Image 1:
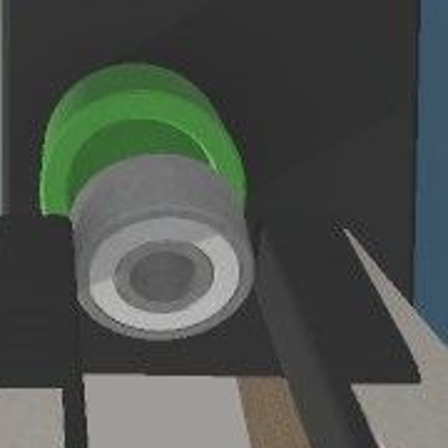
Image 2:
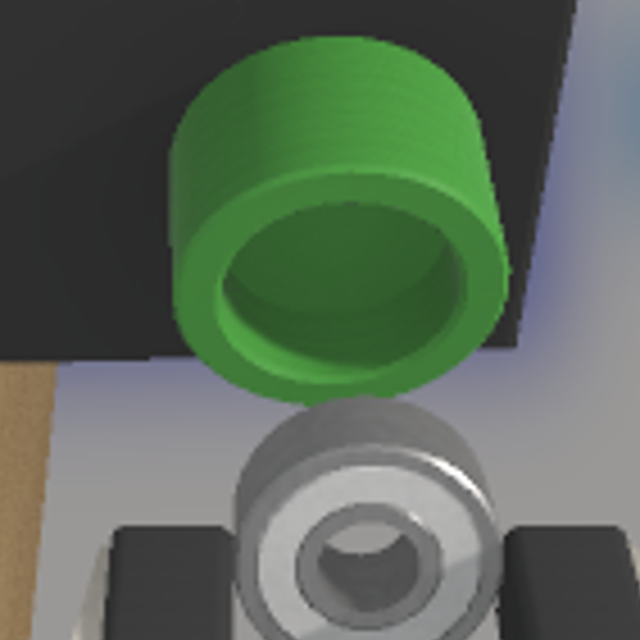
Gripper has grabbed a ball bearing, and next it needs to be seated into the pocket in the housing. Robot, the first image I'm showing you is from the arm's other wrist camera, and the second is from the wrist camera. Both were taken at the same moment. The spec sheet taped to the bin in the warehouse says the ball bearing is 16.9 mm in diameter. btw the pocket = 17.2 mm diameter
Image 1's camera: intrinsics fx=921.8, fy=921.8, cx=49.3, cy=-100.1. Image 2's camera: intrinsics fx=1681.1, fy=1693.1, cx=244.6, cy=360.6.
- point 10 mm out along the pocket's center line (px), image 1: [150, 227]
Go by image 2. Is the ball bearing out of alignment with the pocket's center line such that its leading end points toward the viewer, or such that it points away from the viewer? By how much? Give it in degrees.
away, 23°
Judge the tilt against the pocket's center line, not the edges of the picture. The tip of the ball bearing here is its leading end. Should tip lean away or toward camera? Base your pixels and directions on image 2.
toward
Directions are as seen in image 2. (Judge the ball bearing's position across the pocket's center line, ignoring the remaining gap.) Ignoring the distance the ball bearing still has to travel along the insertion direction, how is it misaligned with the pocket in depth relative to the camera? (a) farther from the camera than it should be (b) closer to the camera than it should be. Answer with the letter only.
a
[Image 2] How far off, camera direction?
3.3 mm too far from the camera.
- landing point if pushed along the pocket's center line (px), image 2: [340, 330]
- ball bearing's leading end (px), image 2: [361, 512]
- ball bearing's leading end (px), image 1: [155, 221]
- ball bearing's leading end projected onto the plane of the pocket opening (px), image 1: [142, 165]
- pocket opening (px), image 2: [341, 298]
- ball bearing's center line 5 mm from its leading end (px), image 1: [161, 260]
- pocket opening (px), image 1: [142, 192]
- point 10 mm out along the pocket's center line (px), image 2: [353, 403]
